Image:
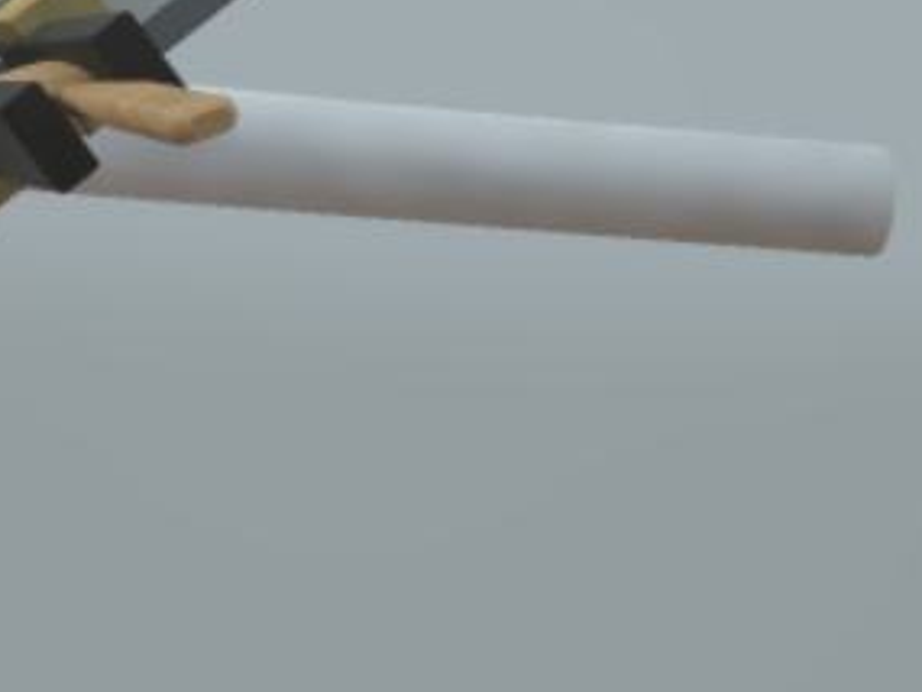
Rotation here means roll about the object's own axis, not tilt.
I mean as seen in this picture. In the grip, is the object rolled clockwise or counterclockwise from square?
Clockwise
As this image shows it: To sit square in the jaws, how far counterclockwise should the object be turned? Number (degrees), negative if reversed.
19.6
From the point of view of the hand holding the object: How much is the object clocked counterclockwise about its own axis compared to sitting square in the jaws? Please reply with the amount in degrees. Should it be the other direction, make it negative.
19.6
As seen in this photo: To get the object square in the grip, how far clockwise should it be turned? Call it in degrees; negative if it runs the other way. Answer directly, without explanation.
-19.6
